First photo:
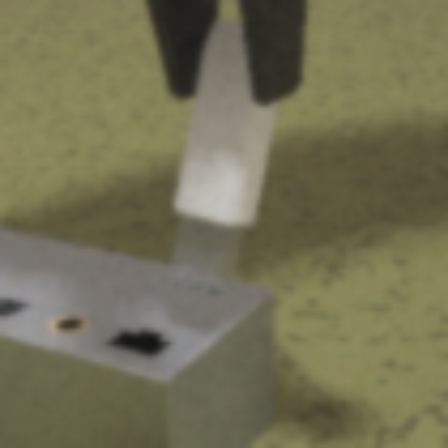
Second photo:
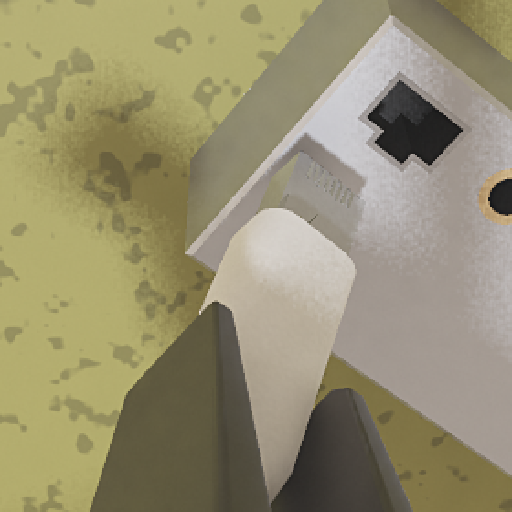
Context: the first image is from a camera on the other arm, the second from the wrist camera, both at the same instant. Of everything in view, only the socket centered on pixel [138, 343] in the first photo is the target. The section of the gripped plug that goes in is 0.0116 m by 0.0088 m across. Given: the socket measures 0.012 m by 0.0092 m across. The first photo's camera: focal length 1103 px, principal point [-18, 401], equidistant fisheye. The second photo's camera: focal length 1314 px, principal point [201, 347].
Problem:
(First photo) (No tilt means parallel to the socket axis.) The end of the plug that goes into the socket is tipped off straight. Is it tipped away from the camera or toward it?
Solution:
toward

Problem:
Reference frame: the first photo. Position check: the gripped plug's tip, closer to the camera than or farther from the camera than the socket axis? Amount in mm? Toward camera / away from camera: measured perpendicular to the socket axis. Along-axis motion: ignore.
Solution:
Farther, 7 mm

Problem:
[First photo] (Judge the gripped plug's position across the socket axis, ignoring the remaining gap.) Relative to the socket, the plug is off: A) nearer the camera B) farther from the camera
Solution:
B

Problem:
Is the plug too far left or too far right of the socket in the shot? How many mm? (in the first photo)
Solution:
Right, 13 mm

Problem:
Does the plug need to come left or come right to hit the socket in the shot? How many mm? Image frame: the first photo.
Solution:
Left, 13 mm

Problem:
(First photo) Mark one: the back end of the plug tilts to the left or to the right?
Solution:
right

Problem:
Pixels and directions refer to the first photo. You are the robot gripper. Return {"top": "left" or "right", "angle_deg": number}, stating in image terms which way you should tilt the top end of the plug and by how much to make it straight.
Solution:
{"top": "left", "angle_deg": 15}
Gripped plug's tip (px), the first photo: [199, 287]
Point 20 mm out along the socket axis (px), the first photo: [132, 255]
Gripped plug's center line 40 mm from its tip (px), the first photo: [236, 98]
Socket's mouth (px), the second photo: [415, 123]
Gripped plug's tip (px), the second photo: [319, 188]
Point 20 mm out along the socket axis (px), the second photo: [433, 184]
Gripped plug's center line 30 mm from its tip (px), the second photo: [264, 334]
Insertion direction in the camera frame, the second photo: [0.02, -0.53, 0.85]
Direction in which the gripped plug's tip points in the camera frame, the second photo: [0.28, -0.67, 0.69]
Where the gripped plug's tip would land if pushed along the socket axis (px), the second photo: [315, 161]
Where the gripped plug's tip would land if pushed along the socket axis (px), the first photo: [200, 325]
